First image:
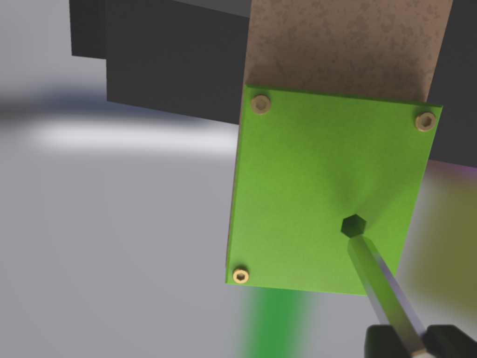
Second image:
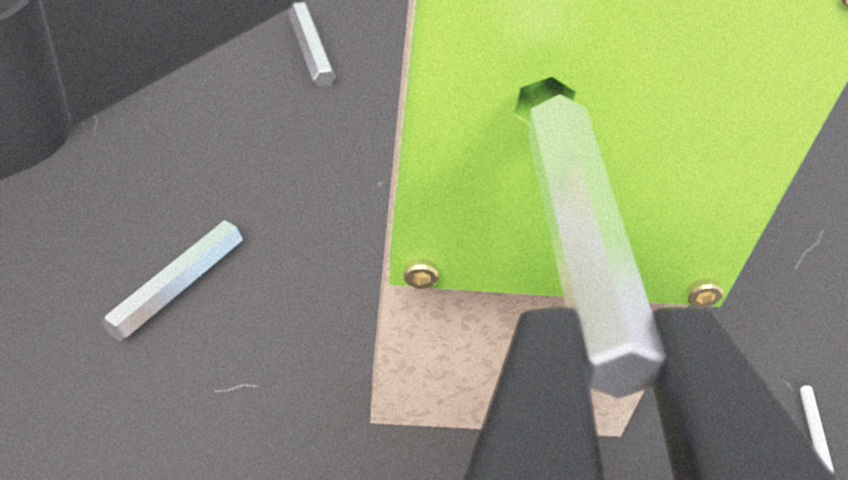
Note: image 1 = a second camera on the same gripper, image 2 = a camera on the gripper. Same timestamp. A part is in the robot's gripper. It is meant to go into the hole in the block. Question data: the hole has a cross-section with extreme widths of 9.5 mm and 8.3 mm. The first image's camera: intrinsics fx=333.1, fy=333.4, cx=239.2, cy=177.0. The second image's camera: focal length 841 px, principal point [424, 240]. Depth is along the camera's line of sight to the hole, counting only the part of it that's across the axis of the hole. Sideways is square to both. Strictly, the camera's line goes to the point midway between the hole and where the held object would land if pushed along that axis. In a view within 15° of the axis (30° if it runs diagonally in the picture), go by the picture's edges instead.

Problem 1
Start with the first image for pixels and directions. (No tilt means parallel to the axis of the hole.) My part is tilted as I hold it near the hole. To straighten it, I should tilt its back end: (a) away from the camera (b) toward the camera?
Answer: b
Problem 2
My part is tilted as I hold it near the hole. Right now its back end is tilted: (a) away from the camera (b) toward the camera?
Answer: a
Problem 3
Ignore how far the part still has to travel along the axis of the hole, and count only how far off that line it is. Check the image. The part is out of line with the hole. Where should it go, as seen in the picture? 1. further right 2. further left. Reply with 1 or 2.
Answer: 1
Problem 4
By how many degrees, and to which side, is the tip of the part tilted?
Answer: 4° to the right
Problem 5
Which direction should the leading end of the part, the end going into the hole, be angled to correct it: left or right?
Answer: left
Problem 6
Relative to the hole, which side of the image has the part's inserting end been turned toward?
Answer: Right
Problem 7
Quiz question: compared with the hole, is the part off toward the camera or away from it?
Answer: Away from it
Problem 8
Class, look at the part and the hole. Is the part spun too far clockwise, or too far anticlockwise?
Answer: anticlockwise
